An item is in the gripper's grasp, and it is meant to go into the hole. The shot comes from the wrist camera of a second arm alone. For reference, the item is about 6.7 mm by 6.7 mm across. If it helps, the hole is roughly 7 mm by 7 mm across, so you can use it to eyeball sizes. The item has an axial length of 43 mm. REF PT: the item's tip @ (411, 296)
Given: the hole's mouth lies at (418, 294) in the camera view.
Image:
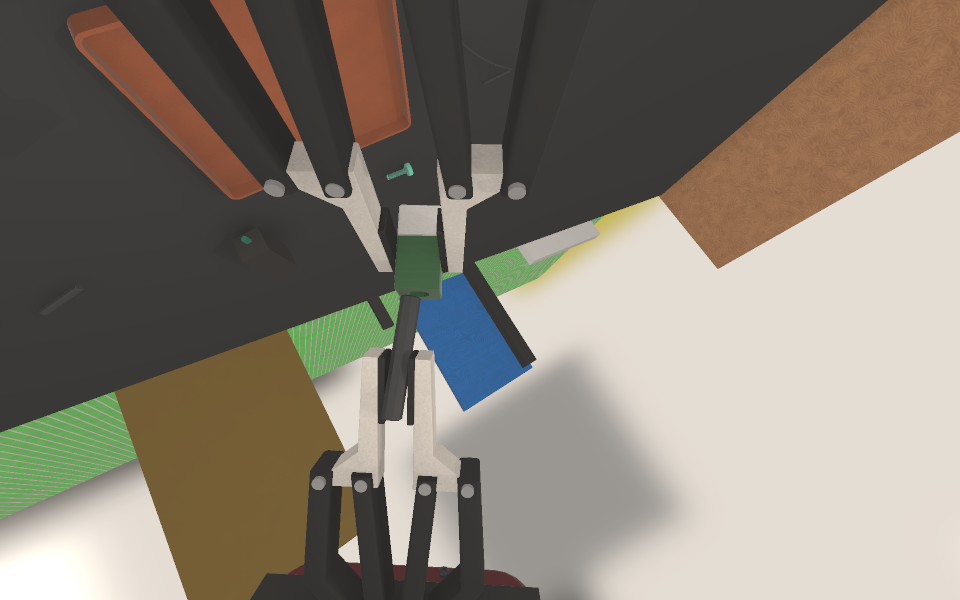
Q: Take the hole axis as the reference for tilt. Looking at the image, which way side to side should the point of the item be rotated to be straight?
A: Left
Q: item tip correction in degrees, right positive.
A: -6
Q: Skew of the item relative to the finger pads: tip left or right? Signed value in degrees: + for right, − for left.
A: 5
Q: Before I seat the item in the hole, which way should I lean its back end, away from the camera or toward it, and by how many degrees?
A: Toward the camera, by 8 degrees.
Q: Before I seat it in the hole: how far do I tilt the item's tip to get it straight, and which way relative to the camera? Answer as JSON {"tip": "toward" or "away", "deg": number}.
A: {"tip": "away", "deg": 8}
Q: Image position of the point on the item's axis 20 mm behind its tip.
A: (402, 352)
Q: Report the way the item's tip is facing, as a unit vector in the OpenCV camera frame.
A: [0.13, -0.98, 0.13]
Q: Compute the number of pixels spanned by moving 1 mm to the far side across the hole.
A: 0.7
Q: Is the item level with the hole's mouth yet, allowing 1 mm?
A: yes
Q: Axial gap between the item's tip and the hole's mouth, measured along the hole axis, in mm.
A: 0.9 mm
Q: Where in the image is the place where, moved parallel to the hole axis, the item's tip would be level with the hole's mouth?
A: (411, 293)
